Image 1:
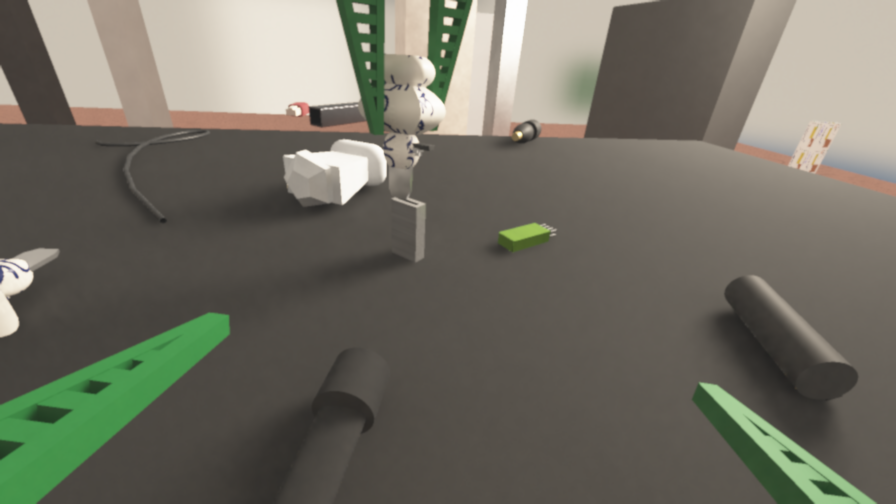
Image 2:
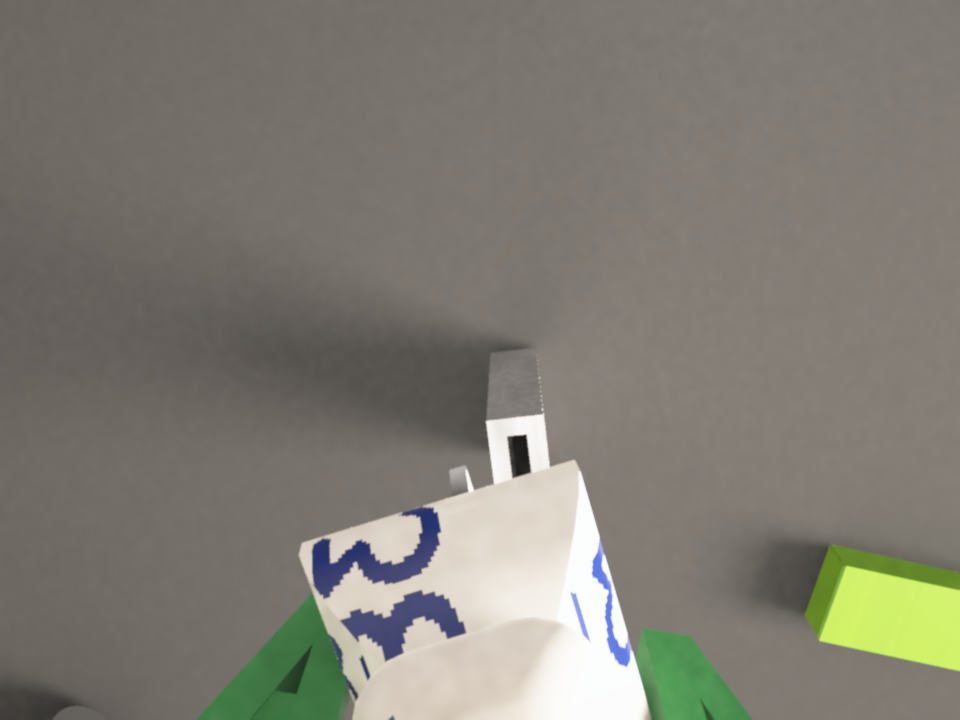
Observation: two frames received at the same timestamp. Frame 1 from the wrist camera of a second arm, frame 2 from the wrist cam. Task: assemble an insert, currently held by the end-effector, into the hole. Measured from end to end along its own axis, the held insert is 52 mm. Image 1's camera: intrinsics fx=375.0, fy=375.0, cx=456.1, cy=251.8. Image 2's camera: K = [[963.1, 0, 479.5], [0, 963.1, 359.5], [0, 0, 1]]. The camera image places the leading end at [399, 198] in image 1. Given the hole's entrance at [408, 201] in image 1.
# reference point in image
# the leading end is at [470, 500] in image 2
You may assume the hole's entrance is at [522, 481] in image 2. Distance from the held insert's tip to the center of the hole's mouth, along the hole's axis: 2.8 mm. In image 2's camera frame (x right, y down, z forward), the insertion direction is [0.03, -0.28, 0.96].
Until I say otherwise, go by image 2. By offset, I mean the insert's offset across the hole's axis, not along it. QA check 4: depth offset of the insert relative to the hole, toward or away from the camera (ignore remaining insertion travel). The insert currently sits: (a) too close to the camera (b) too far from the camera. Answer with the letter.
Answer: b
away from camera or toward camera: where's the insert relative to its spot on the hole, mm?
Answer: away from camera, 1.0 mm
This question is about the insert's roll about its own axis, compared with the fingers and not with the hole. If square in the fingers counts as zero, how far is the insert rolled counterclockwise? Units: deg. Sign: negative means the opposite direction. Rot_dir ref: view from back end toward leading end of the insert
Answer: +25
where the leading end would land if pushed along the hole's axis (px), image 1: [399, 204]
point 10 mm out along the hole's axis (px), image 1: [408, 178]
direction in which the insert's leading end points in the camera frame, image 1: [-0.09, 0.92, 0.38]
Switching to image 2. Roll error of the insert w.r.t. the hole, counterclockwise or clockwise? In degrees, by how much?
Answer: counterclockwise, 9°
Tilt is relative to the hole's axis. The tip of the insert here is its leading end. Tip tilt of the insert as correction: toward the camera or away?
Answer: As correction, the tip should be tilted 3° toward the camera.
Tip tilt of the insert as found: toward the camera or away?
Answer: As found, the tip is tilted 3° away from the camera.
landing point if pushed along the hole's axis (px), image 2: [471, 489]
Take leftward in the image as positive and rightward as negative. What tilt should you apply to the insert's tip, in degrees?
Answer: -5°
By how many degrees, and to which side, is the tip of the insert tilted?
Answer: 5° to the left
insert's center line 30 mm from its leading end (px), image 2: [492, 652]
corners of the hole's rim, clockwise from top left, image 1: [397, 198], [400, 197], [419, 203], [416, 205]
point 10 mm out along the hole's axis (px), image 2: [524, 524]
